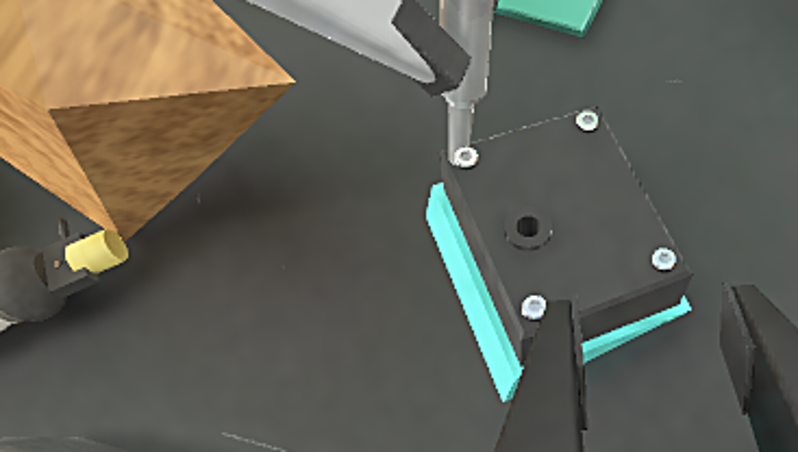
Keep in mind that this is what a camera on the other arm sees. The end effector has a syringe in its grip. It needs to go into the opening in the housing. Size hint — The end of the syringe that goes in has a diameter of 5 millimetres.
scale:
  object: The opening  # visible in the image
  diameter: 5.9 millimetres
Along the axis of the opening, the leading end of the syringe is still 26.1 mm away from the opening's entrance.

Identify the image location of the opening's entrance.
(528, 226)
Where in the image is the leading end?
(458, 160)
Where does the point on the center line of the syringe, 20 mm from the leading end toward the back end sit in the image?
(463, 77)
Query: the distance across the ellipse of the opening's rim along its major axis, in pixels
25 px
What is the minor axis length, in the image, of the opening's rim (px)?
21 px
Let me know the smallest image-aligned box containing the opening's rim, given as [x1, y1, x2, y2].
[515, 216, 540, 237]
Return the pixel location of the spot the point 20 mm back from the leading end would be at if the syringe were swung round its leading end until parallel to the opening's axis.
(451, 97)
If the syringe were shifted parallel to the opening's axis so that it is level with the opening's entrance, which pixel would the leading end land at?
(465, 224)
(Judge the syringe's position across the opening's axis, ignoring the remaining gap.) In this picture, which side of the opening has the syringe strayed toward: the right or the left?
It has strayed toward the left.
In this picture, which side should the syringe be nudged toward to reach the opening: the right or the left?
It should be nudged toward the right.
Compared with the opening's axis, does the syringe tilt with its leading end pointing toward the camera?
Yes
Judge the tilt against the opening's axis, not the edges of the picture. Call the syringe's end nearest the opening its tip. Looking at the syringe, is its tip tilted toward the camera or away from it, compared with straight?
toward
